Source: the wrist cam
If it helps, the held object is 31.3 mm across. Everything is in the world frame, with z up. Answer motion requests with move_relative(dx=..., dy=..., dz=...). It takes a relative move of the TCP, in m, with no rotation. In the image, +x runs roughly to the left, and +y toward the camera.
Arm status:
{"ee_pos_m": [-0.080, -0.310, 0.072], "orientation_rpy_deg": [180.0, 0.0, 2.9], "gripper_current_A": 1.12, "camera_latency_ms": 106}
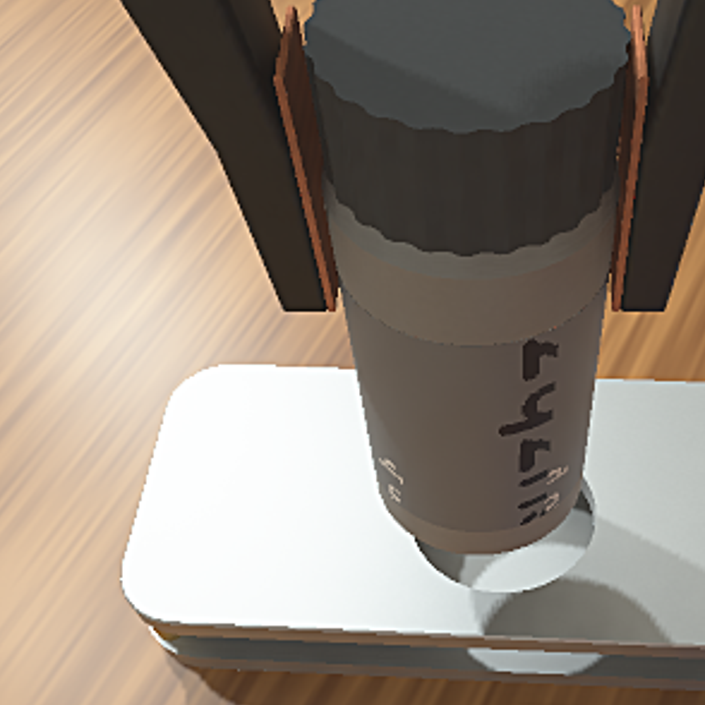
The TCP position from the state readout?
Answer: [-0.080, -0.310, 0.072]
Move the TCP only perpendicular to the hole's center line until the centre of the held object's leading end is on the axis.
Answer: move_relative(dx=-0.003, dy=-0.006, dz=0.000)
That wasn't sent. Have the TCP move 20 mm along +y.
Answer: move_relative(dx=0.000, dy=0.020, dz=0.000)
